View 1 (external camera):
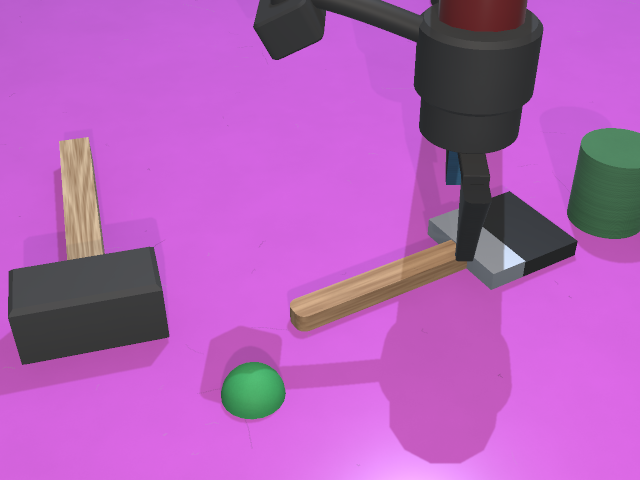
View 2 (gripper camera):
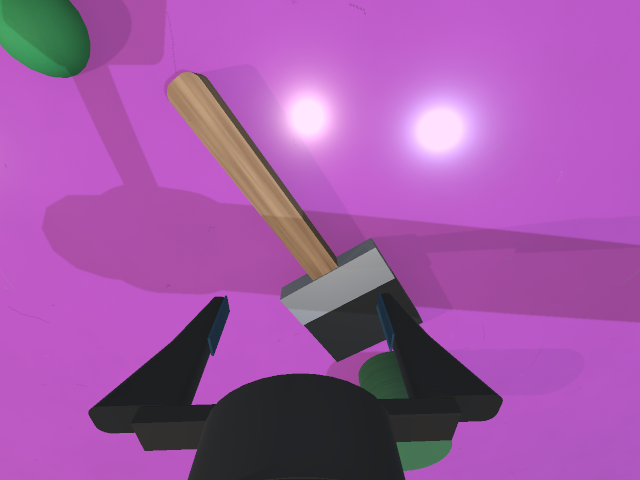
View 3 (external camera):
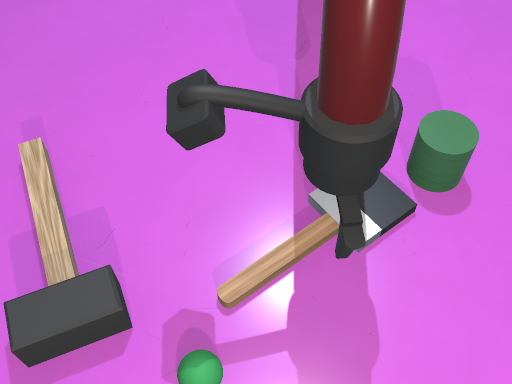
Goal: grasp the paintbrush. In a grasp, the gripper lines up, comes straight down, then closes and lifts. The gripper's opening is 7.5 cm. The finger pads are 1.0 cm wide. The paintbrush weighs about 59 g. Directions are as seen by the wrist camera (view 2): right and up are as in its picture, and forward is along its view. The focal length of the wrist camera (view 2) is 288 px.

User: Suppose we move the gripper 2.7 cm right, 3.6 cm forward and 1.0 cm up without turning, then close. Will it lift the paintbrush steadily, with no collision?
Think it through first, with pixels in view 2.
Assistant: Open fingertips: (290, 274) and (409, 272)
Their height above the table: 0.8 cm
Way in: clear.
The fingers overlap it by 0.5 cm from their tips.
Width at the pads: 5.7 cm
Once gripped, the pads press on it about 30° from head-on.
Weight: about 59 g
Center of mass: (326, 270), 1.2 cm horizontally from the middle of where it's gripped
The pads can hold that.
Answer: Yes
